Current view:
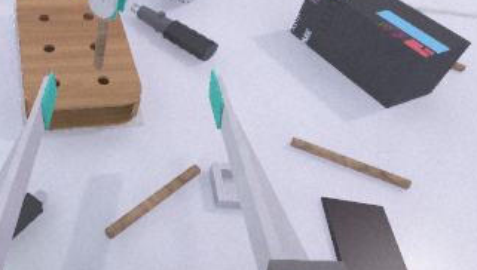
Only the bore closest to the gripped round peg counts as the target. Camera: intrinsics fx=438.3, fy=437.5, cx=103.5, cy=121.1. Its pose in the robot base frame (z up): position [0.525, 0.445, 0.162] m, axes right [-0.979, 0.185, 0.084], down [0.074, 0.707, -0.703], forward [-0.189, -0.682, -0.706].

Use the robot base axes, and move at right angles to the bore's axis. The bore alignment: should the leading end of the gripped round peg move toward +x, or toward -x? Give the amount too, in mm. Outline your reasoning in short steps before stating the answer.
Move to the right ≈ 3.7 mm, along [-0.96, 0.27, -0.03]
Move further from the camera ≈ -0.6 mm, along [-0.27, -0.96, 0.11]
x: 3.7 × -0.96 + -0.6 × -0.27 = -3.4 mm
Answer: -x, 3.4 mm

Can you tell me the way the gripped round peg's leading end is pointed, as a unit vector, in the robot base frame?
[-0.01, -0.13, -0.99]

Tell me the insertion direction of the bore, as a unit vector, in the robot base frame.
[0.00, -0.12, -0.99]

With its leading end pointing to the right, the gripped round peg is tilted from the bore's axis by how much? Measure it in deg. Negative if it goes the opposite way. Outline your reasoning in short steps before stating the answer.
Leading end at (97, 66)
20 mm back along its center line: (101, 35)
If it were straight, that would be at (101, 35)
The difference has a component of 0.2 px to the left
At about 2.18 px/mm, that's 0.2 / 2.18 = 0.1 mm
Its rear end leans asin(0.1 / 20) = 0° that way
Answer: 0
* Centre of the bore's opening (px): (103, 80)
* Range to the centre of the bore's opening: 22.4 cm
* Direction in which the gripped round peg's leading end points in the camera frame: [-0.10, 0.61, 0.79]
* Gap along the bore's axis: 8.4 mm
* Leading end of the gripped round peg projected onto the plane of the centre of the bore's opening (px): (96, 78)
